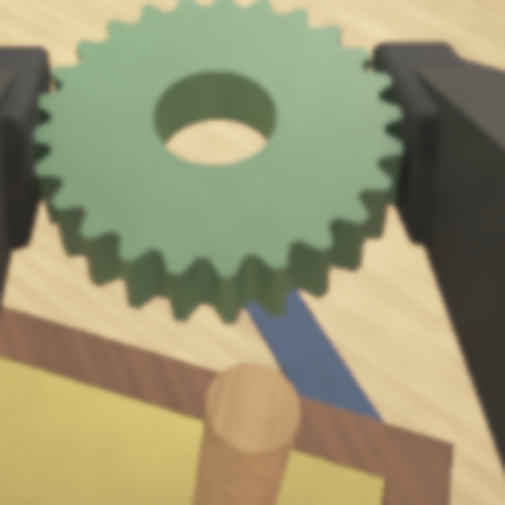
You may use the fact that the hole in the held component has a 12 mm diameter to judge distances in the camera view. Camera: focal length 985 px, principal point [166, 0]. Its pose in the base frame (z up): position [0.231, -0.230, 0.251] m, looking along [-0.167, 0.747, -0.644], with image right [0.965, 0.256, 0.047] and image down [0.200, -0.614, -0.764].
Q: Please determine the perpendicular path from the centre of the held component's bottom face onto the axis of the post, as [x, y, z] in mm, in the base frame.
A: [8.5, -4.5, 0.0]
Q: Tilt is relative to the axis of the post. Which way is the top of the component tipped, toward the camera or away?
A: toward
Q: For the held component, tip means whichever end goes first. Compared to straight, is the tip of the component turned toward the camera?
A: No
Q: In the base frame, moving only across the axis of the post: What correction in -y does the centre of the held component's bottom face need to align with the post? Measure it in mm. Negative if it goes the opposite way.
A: 4.5
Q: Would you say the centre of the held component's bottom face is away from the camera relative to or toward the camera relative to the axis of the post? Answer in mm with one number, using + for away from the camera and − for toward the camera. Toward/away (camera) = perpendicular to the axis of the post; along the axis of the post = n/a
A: 5.0
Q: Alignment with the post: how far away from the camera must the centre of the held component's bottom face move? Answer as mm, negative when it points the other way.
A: -5.0
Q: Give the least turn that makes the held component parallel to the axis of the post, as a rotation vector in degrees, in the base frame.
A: [-3, 6, 0]
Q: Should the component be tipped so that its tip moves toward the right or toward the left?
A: Its tip should move toward the left.
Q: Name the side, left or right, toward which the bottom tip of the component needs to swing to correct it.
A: left
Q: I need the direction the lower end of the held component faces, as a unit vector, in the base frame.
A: [0.10, 0.06, -0.99]
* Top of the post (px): [253, 406]
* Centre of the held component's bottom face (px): [217, 165]
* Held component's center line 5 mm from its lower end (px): [215, 133]
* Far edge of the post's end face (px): [259, 363]
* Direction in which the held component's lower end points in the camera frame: [0.06, 0.74, 0.66]
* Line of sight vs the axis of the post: 28 degrees
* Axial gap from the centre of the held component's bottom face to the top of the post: 36.3 mm
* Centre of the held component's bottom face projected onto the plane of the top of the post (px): [193, 354]
